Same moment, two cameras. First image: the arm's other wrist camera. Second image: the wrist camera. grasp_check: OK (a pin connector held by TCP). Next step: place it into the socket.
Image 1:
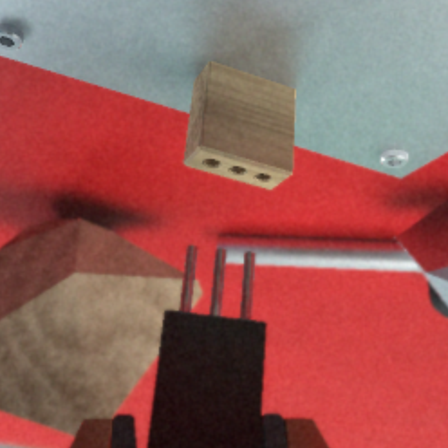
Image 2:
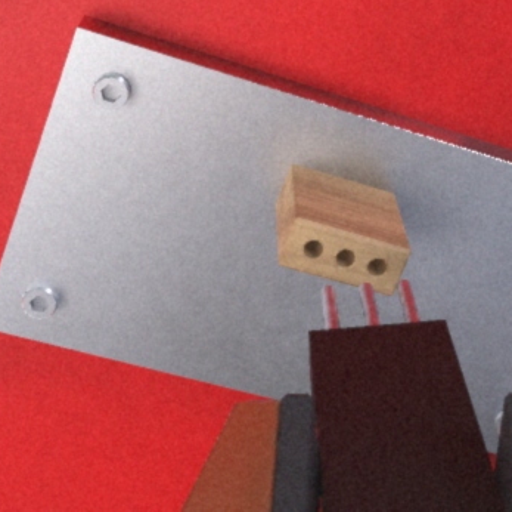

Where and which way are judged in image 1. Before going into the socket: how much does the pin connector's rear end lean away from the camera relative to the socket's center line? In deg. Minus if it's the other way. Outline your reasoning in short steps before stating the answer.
Tip at [221, 250]
20 mm back along its center line: [204, 428]
If it were straight, that would be at [204, 428]
The difference has a component of 0.2 px nearer to the camera
At about 0.93 px/mm, that's 0.2 / 0.93 = 0.2 mm
Its rear end leans asin(0.2 / 20) = 1° that way, so its tip points further from the camera
Answer: -1

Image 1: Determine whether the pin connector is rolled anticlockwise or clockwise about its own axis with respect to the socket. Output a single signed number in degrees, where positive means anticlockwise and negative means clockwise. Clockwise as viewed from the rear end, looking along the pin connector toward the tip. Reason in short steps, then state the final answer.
Across its tip, its midline runs from [187, 246] to [255, 254]
Matched to the socket, that would run from [189, 242] to [251, 258]
So it's rolled about 22° anticlockwise
Answer: 22

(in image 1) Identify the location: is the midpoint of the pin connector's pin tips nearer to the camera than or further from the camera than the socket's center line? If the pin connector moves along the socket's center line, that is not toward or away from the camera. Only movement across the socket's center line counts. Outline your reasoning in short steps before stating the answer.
Image 1: tip at [221, 250], socket at [237, 170]
Image 2: tip at [366, 288], socket at [345, 259]
Let g be the gap along the axis, d the offset away from image 1's camera, and s the offset to the right in image 1
s ≈ -1.1 mm
In image 1 it looks 9.7 mm out along the axis: 0.89 g + 0.45 d = 9.7
In image 2 it looks 2.9 mm out along the axis: 0.52 g - 0.85 d - 0.09 s = 2.9
Solving: g = 9.6 mm, d = 2.6 mm
Answer: further

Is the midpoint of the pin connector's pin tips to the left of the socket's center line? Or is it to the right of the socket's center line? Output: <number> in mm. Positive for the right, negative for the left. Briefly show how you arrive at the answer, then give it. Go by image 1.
Tip at [221, 250], socket at [237, 170]
Gap along the axis ≈ 9.6 mm
Pushed straight in, it lands at [227, 178]
Its miss has a component of 9.0 px to the left
Scale that way ≈ 7.96 px/mm
Offset = 9.0 / 7.96 = 1.1 mm
Answer: -1.1
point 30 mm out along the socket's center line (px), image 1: [215, 431]
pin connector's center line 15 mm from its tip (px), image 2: [387, 398]
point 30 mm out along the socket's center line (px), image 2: [382, 477]
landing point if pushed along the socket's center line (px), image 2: [355, 236]

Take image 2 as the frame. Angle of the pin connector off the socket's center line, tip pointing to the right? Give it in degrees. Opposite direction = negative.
0
